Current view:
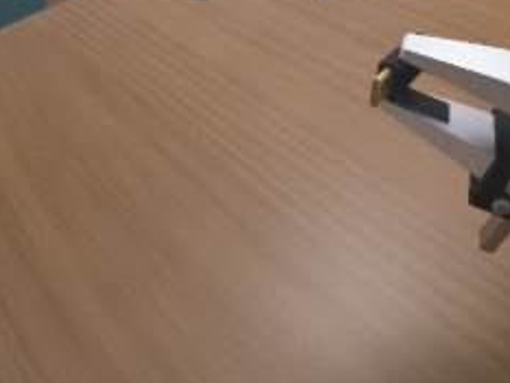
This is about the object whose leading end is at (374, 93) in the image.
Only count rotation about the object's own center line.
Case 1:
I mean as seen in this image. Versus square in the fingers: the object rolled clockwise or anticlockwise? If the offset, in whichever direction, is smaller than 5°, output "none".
anticlockwise

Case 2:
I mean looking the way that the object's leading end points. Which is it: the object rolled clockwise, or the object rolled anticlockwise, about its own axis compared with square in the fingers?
clockwise

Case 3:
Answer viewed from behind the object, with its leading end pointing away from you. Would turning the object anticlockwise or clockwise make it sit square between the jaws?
anticlockwise
